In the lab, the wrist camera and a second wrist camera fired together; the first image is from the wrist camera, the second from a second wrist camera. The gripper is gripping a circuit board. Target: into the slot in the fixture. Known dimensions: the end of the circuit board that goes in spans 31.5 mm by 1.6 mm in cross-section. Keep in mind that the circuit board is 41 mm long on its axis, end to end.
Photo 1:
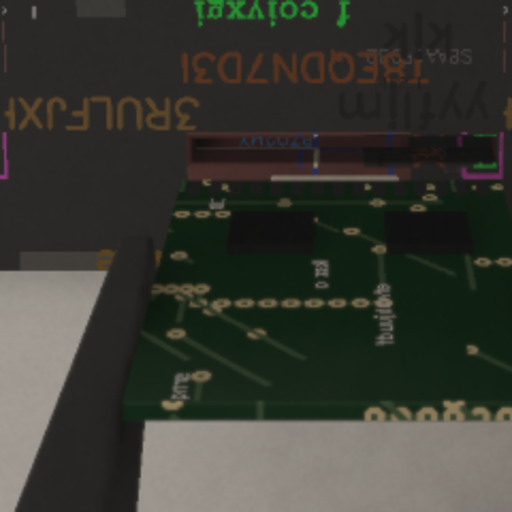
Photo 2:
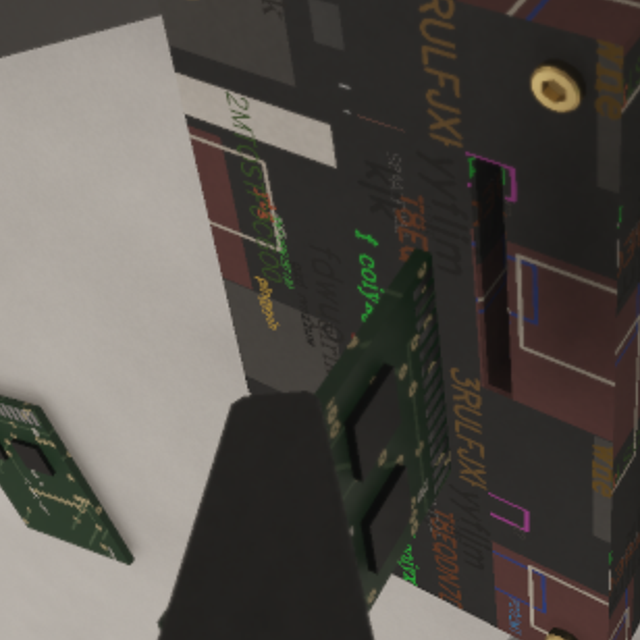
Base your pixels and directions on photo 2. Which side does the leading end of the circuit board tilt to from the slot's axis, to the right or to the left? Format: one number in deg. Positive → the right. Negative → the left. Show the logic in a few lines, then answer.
Leading end at [435, 366]
10 mm back along its center line: [387, 443]
If it were straight, that would be at [380, 440]
The difference has a component of 7.3 px to the right
At about 11.12 px/mm, that's 7.3 / 11.12 = 0.7 mm
Its rear end leans asin(0.7 / 10) = 4° that way, so its leading end points to the left
=> -4
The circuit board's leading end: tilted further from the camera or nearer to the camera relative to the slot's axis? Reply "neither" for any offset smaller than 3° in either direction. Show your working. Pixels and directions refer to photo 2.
Leading end at [435, 366]
10 mm back along its center line: [387, 443]
If it were straight, that would be at [380, 440]
The difference has a component of 1.8 px nearer to the camera
At about 5.31 px/mm, that's 1.8 / 5.31 = 0.3 mm
Its rear end leans asin(0.3 / 10) = 2° that way, so its leading end points further from the camera
=> neither
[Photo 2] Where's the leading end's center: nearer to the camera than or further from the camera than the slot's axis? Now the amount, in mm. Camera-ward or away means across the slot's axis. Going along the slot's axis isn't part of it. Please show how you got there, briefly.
Photo 2: leading end at [435, 366], slot at [492, 285]
Photo 1: leading end at [340, 186], slot at [344, 151]
Let g be the gap along the axis, d the offset away from photo 2's camera, and s the offset to the right in photo 2
s ≈ 0.2 mm
In photo 2 it looks 9.4 mm out along the axis: 0.81 g + 0.59 d = 9.4
In photo 1 it looks -0.3 mm across the axis (right is positive): -0.9 d - 0.44 s = -0.3
Solving: g = 11.4 mm, d = 0.2 mm
=> 0.2 mm further
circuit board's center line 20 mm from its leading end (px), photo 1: [341, 278]
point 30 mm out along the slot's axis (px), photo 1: [344, 255]
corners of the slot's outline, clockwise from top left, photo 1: [190, 138], [497, 137], [497, 164], [190, 164]
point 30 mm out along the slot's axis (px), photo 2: [327, 506]
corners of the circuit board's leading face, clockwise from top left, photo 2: [416, 246], [432, 251], [452, 469], [438, 464]
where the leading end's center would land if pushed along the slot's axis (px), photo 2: [493, 288]
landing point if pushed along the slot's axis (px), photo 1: [340, 151]
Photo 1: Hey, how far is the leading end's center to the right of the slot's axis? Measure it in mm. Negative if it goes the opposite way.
-0.3
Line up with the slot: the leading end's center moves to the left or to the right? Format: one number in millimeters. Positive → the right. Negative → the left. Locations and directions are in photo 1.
0.3
